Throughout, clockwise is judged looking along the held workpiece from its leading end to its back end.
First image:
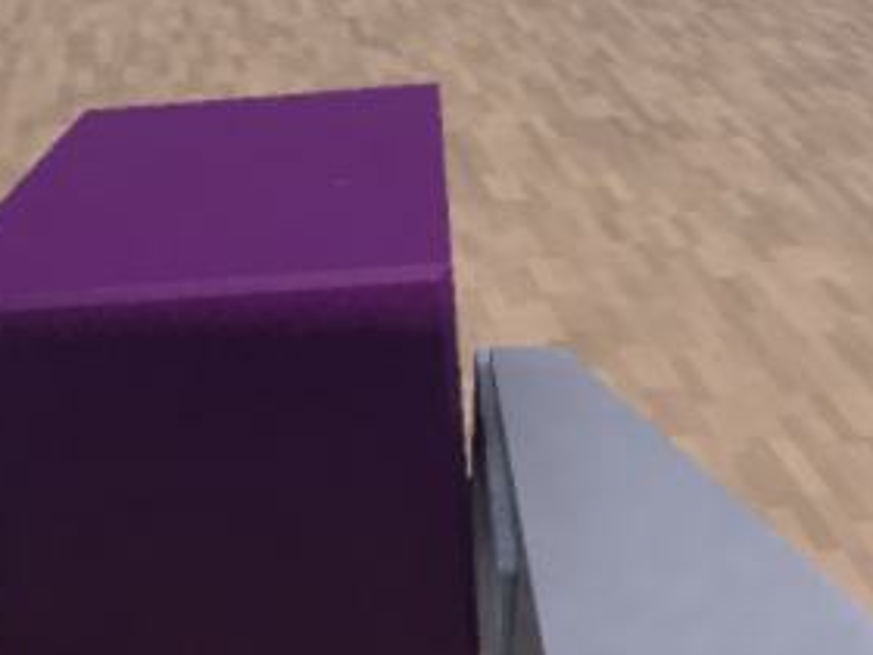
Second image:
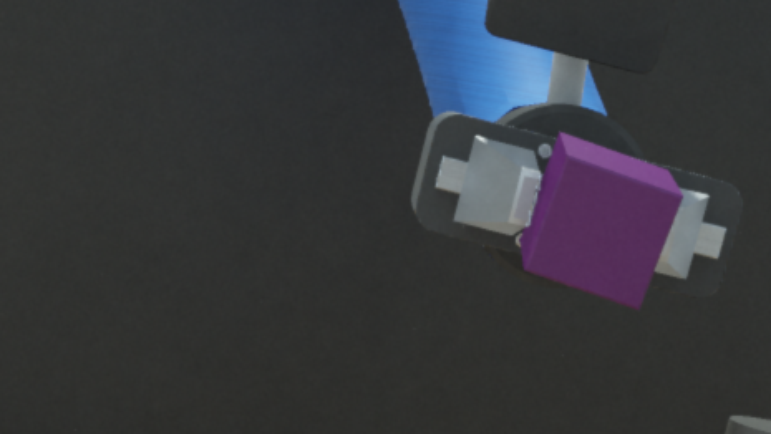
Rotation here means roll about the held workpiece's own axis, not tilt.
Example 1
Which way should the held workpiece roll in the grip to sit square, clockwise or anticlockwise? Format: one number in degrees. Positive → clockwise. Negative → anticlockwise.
-5
